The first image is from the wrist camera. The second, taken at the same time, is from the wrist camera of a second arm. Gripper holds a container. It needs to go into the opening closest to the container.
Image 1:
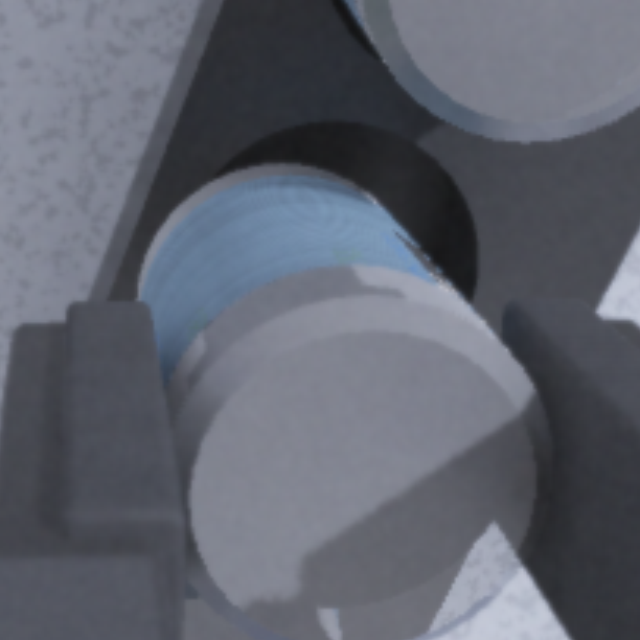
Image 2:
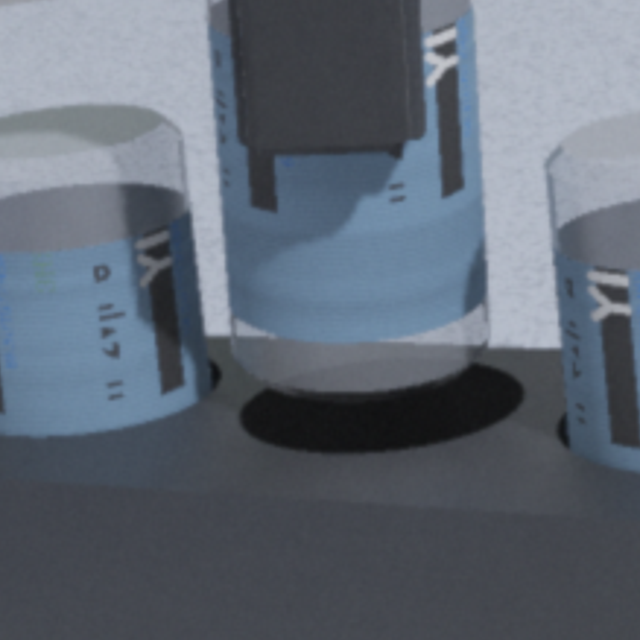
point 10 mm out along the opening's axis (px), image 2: (372, 317)
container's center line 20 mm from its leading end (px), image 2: (351, 190)
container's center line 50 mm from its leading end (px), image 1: (359, 487)
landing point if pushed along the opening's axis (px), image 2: (365, 387)
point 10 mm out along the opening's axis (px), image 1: (336, 298)
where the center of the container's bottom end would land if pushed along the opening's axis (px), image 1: (273, 286)
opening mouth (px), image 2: (381, 403)
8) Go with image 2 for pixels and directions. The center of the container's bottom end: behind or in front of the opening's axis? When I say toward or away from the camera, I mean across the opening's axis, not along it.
behind
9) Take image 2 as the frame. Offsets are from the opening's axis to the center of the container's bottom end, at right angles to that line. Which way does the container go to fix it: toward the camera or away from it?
Toward the camera, 6.1 mm.
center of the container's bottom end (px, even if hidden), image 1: (274, 297)
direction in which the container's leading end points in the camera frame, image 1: [-0.05, -0.33, 0.94]
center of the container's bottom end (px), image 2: (362, 356)
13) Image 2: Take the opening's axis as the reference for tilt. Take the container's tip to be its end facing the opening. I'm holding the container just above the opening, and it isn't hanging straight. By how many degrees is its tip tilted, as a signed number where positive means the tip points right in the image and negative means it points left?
-2.2°
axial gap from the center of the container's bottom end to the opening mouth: 3.8 mm
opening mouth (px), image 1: (328, 268)
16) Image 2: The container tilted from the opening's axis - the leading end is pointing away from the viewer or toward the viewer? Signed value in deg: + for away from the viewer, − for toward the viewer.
+5.0
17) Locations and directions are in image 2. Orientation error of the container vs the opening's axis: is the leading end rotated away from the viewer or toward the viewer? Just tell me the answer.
away
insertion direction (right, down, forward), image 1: [0.03, -0.37, 0.93]
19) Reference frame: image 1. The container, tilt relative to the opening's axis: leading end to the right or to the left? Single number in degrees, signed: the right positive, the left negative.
-5.3
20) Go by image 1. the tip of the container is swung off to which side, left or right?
left
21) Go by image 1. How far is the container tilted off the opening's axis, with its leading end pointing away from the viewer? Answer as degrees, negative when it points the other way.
+1.5
